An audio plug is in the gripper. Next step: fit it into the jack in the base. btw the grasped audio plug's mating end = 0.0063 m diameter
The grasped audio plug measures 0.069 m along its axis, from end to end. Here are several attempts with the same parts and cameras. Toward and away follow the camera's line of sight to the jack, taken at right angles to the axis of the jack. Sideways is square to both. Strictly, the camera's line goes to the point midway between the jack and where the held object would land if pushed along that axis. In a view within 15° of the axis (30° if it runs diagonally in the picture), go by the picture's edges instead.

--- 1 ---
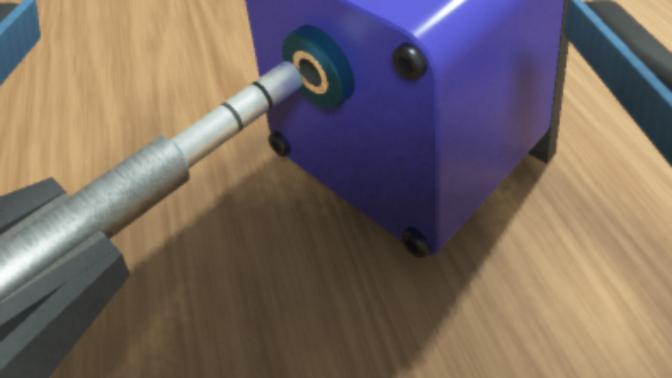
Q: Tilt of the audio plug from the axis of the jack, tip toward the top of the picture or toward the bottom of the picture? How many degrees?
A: 0 deg
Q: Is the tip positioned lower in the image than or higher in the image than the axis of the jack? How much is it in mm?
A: 1.9 mm higher

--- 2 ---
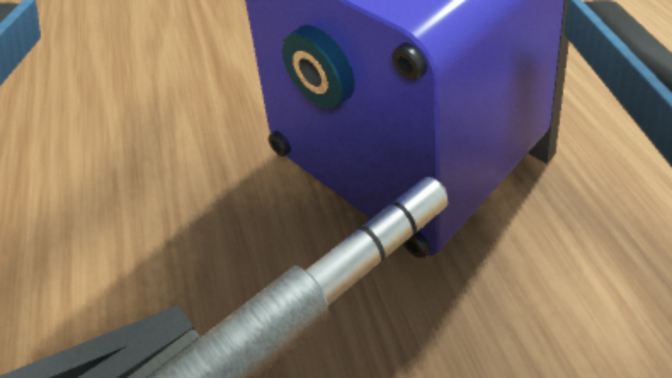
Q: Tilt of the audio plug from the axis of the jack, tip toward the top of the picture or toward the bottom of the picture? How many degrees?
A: 5 deg down
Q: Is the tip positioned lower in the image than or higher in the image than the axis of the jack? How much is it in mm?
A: 32.8 mm lower

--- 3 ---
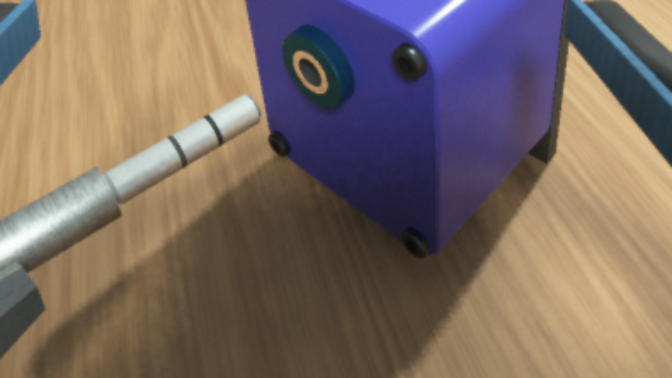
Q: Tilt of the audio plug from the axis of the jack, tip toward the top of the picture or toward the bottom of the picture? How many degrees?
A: 5 deg down
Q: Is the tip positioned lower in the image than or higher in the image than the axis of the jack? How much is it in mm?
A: 1.0 mm higher

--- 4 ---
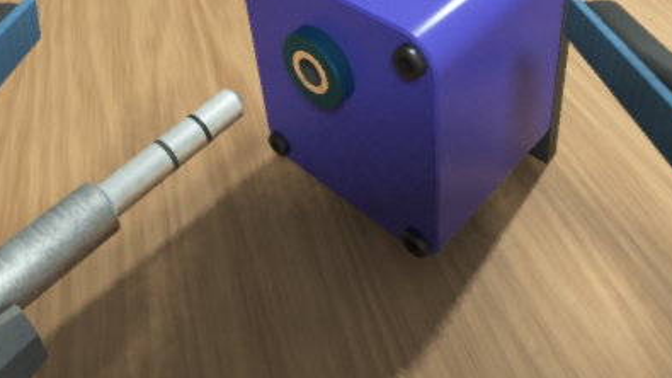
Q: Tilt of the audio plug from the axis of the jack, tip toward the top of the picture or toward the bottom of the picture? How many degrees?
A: 3 deg up
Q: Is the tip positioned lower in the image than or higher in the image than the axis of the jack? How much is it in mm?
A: 4.0 mm higher

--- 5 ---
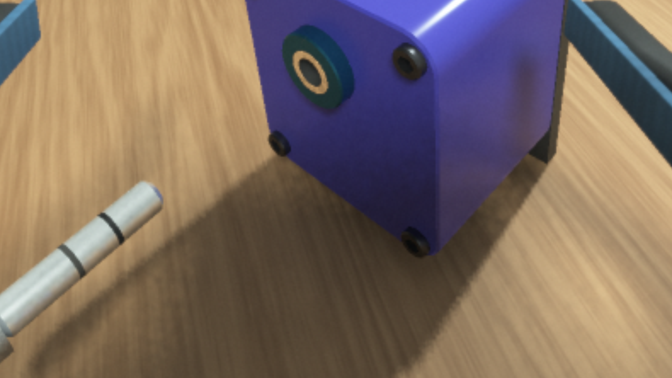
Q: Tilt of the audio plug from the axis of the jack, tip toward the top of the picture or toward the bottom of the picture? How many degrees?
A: 4 deg up
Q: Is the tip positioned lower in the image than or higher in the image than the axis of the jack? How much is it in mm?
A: 1.1 mm lower

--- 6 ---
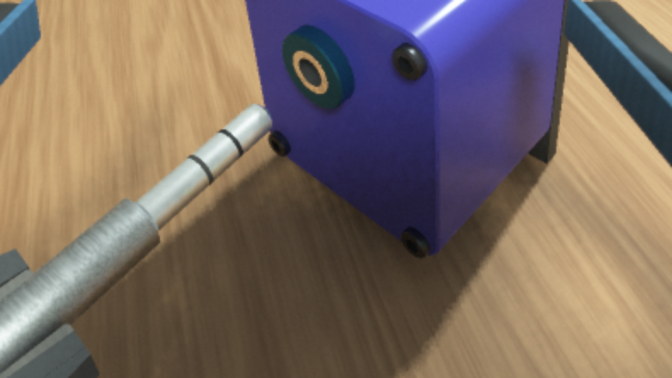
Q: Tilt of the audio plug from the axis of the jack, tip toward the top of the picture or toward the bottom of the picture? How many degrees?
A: 4 deg up
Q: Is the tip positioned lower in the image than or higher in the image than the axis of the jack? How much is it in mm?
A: 1.3 mm lower
